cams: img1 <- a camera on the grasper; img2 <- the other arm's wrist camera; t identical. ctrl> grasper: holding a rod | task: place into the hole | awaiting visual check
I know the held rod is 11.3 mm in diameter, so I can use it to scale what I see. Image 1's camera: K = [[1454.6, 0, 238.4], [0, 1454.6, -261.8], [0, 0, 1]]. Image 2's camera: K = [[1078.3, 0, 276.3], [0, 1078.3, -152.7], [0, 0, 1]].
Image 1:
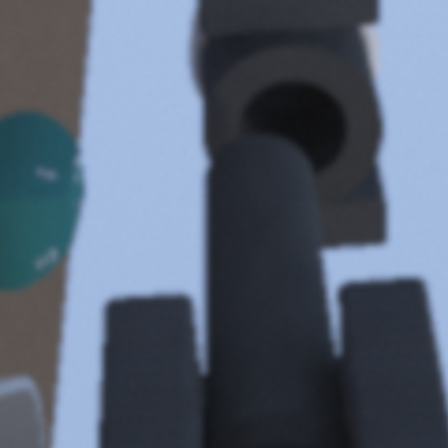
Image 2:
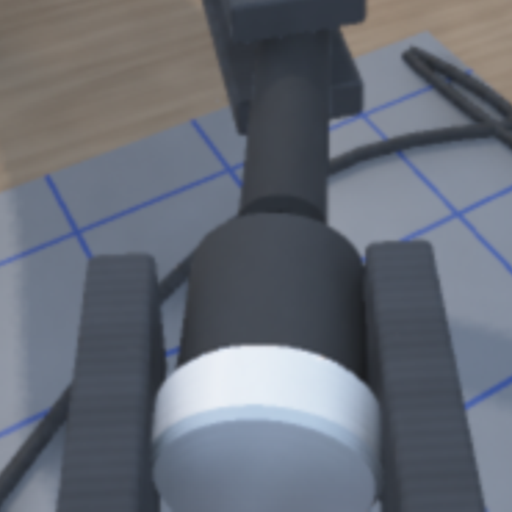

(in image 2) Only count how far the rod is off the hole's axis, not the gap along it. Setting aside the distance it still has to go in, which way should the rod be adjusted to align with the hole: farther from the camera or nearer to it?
Nearer

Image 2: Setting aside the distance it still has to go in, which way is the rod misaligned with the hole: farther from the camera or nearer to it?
Farther
